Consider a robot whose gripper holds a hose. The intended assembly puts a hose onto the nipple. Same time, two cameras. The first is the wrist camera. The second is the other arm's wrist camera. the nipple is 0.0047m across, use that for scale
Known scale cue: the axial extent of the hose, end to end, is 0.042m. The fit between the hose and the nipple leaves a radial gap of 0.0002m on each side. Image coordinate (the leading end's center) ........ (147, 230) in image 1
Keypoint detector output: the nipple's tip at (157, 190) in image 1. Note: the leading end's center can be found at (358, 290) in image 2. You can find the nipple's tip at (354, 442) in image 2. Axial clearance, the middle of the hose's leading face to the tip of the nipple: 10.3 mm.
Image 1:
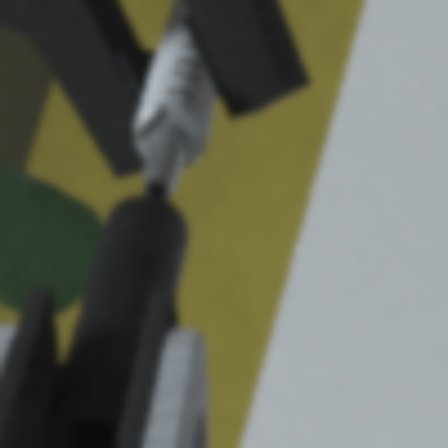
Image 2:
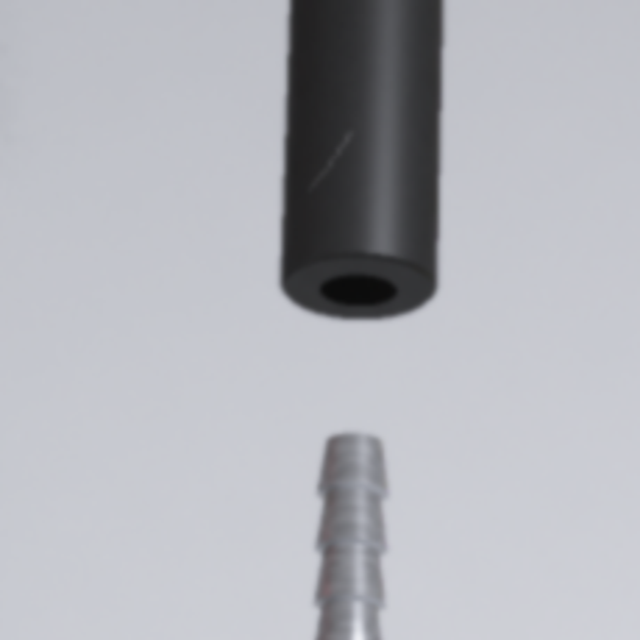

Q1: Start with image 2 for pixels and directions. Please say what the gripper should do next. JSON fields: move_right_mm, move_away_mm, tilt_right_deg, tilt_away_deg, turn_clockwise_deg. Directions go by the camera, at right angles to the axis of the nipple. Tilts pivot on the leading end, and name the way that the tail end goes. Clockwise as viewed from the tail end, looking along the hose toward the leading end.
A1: {"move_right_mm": 0.0, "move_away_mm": 0.0, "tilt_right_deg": 0, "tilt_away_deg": 0, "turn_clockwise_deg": 0}
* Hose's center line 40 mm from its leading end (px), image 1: (98, 425)
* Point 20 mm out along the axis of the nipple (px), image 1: (136, 271)
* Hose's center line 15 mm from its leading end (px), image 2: (364, 75)
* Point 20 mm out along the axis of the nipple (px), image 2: (362, 150)
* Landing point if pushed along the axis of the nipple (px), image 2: (354, 442)
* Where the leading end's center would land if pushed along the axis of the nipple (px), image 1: (157, 190)
